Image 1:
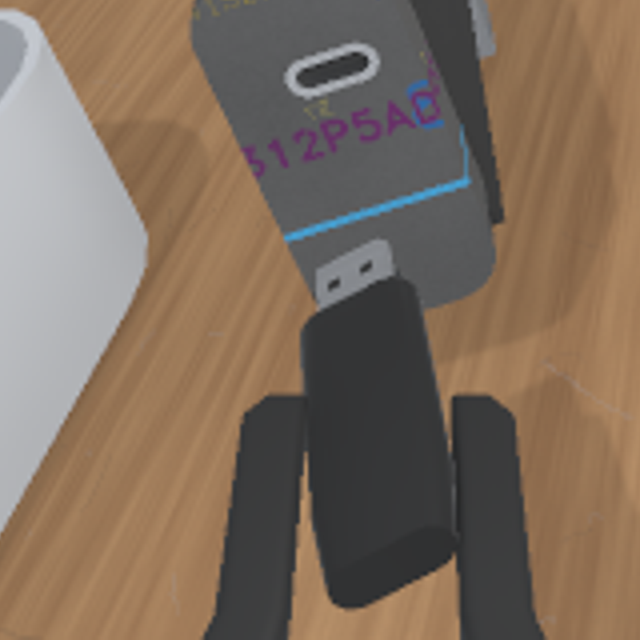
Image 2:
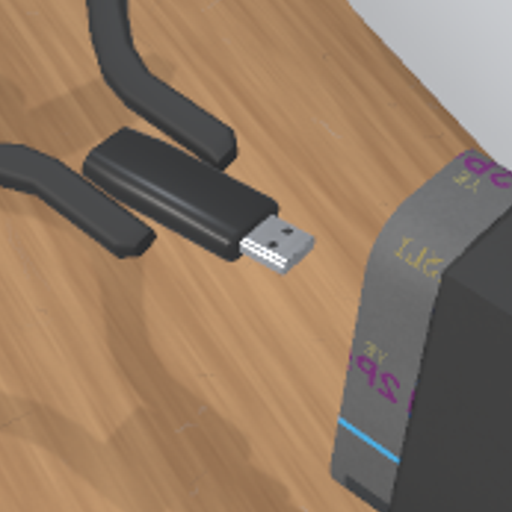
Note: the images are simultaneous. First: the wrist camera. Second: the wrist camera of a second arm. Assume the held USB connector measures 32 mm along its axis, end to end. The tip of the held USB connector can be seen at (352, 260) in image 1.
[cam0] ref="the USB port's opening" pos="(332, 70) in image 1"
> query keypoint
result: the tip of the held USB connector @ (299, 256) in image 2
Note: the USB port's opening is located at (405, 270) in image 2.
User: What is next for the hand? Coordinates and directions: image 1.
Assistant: Swing the held USB connector's rear end 6° left and 2° away from the camera, pivoting on its leading end. Turn it 7° clockwise, as seen from its rear end. Move the held USB connector 3 mm left and 11 mm toward the camera. Then slide it straight in.
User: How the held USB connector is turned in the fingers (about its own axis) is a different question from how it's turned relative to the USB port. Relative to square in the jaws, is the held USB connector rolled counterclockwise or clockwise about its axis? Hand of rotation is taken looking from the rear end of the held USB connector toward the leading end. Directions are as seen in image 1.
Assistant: Counterclockwise
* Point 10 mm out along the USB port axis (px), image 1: (330, 129)
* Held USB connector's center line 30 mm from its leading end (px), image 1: (389, 544)
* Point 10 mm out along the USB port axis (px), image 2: (341, 229)
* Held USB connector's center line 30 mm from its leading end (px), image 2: (116, 157)
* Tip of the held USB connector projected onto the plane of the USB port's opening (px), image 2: (400, 323)
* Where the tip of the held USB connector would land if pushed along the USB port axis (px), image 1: (352, 150)
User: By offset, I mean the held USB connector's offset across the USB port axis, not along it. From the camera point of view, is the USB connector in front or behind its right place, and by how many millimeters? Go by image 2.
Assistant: Behind, 10 mm
